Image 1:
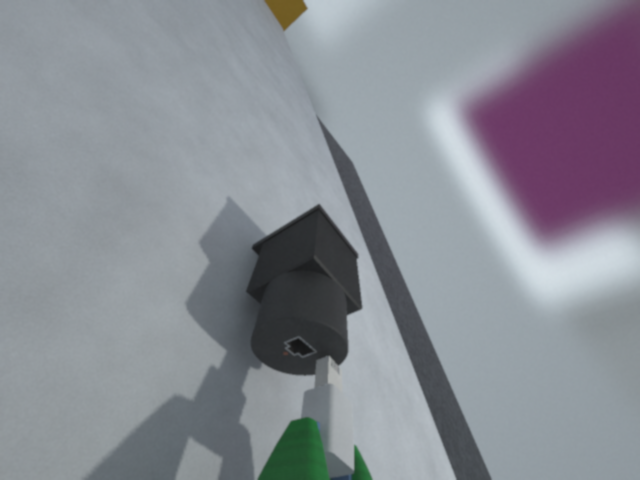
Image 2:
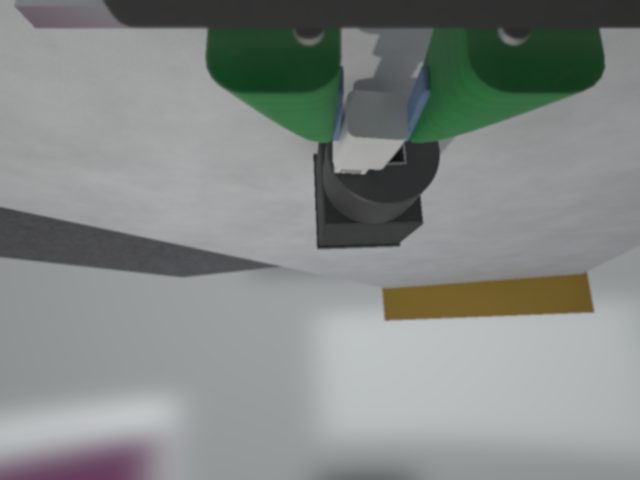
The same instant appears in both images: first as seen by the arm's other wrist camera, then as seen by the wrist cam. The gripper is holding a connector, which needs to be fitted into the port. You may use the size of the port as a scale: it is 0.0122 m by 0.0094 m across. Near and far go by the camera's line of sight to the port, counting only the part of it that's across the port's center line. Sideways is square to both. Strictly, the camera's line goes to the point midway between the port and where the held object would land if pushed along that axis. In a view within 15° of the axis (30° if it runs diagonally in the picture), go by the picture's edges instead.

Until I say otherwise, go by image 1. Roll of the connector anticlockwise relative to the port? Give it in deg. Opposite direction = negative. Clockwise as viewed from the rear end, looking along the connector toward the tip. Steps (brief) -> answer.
Across its tip, its midline runs from [321, 367] to [337, 362]
Matched to the port, that would run from [321, 367] to [337, 361]
So it's rolled about 2° clockwise
Final answer: -2
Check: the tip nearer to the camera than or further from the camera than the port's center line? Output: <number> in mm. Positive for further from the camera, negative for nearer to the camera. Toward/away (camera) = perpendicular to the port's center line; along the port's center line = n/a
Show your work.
Image 1: tip at [329, 364], port at [300, 347]
Image 2: tip at [349, 164], port at [388, 154]
Let g be the gap along the axis, d the offset away from image 1's camera, and s the offset to the right in image 1
s ≈ 13.4 mm
In image 1 it looks 6.3 mm out along the axis: 0.84 g + 0.55 d - 0.03 s = 6.3
In image 2 it looks -11.0 mm across the axis (right is positive): -0.99 d - 0.14 s = -11.0
Solving: g = 1.9 mm, d = 9.2 mm
Final answer: +9.2
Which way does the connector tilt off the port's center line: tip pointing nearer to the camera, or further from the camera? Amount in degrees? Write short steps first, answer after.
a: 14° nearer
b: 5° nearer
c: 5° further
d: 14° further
If it were straight, the connector would be seen about 60° from end-on
It's seen about 55° from end-on
Its rear end leans 60 - 55 = 5° nearer to the camera, so its tip points further from the camera
Final answer: c
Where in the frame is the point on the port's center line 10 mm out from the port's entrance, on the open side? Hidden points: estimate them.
[298, 368]
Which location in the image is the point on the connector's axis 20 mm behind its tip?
[327, 410]
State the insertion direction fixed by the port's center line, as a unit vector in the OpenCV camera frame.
[0.04, -0.57, 0.82]
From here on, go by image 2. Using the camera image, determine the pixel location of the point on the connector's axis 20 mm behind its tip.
[362, 142]
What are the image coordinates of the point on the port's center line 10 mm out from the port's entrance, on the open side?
[394, 142]
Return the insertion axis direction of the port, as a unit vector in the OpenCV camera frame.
[-0.05, 0.21, 0.98]
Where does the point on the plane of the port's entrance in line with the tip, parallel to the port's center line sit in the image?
[348, 167]
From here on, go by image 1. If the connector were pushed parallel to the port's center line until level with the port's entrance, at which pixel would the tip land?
[329, 360]
